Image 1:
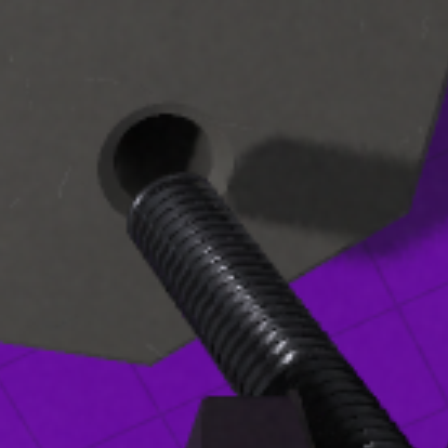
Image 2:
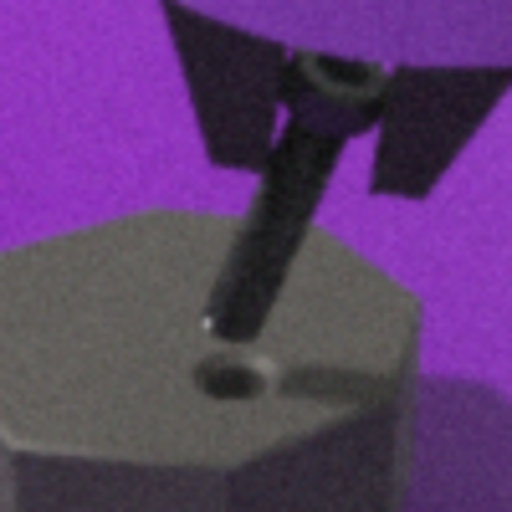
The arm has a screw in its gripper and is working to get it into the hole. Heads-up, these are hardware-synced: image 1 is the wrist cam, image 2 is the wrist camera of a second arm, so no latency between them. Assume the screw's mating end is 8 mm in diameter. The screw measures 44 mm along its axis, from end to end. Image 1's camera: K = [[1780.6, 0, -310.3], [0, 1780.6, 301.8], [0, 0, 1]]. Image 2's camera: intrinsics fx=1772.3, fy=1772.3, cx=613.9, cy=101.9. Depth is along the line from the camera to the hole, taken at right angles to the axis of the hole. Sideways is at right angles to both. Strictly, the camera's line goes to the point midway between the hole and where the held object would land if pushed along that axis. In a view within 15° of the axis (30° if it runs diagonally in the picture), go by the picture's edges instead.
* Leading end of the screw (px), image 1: [170, 210]
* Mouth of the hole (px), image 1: [165, 165]
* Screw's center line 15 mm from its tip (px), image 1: [247, 318]
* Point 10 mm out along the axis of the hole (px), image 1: [178, 206]
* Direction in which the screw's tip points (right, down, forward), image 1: [-0.18, -0.59, 0.79]
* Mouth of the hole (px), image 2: [235, 375]
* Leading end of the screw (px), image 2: [232, 321]
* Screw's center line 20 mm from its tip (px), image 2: [279, 213]
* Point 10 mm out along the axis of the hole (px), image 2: [236, 309]
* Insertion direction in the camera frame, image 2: [-0.10, 0.90, 0.41]
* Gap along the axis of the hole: 8.7 mm
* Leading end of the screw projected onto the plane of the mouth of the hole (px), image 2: [231, 378]
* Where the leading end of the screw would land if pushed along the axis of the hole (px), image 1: [158, 174]
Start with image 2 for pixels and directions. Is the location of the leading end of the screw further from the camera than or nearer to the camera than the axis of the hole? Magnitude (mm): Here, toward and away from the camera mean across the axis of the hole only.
Nearer, 0.8 mm
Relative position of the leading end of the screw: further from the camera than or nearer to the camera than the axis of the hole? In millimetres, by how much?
Nearer, 0.8 mm
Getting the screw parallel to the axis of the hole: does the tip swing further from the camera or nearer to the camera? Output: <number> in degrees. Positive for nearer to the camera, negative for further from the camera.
15
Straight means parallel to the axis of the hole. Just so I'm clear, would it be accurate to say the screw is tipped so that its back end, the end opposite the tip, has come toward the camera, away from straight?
Yes
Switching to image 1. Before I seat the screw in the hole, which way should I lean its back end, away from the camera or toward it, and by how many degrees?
Toward the camera, by 19 degrees.
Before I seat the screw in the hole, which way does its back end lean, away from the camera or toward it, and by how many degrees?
Away from the camera, by 19 degrees.
